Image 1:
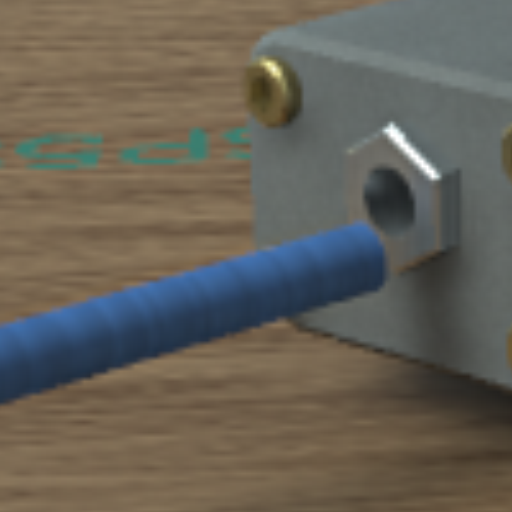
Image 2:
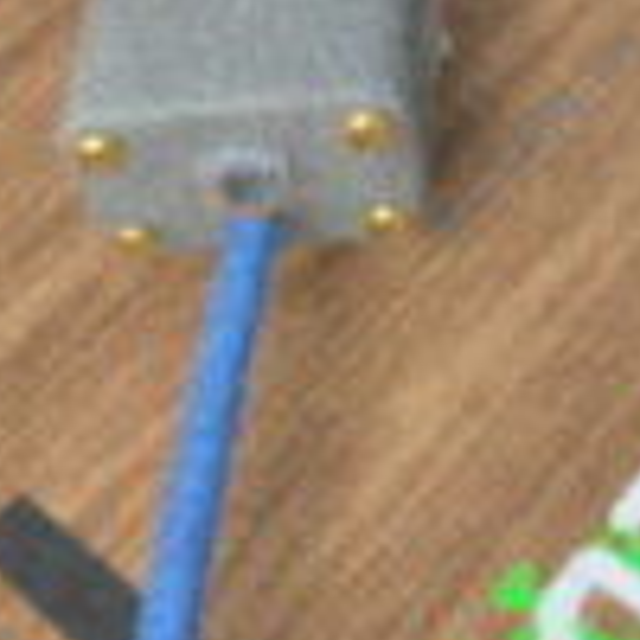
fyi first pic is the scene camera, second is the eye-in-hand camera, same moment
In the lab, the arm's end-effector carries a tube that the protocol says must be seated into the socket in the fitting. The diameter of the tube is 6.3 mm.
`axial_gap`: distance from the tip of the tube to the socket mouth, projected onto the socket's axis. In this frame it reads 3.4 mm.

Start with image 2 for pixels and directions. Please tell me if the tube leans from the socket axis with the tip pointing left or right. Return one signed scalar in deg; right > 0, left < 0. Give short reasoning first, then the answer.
Tip at (252, 232)
50 mm back along its center line: (170, 616)
If it were straight, that would be at (222, 612)
The difference has a component of 52.1 px left
At about 9.27 px/mm, that's 52.1 / 9.27 = 5.6 mm
Its rear end leans asin(5.6 / 50) = 6° that way, so its tip points right
So: 6
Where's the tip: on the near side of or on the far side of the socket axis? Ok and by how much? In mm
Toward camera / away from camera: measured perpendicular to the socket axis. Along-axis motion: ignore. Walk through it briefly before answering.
Image 2: tip at (252, 232), socket at (244, 189)
Image 1: tip at (366, 257), socket at (389, 201)
Let g be the gap along the axis, d the offset away from image 2's camera, and s the offset to the right in image 2
s ≈ 1.5 mm
In image 2 it looks 5.1 mm out along the axis: 0.78 g + 0.62 d = 5.1
In image 1 it looks 4.1 mm across the axis (down is positive): 0.79 d + 0.62 s = 4.1
Solving: g = 3.3 mm, d = 4.0 mm
So: Far side, 4.0 mm
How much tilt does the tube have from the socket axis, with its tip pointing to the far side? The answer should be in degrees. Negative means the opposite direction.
-4
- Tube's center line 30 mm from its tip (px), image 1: (75, 343)
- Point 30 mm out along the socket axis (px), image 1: (127, 281)
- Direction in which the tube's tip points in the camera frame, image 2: [0.09, -0.88, 0.46]
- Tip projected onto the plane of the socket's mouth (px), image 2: (254, 210)
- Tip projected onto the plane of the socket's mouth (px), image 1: (393, 248)
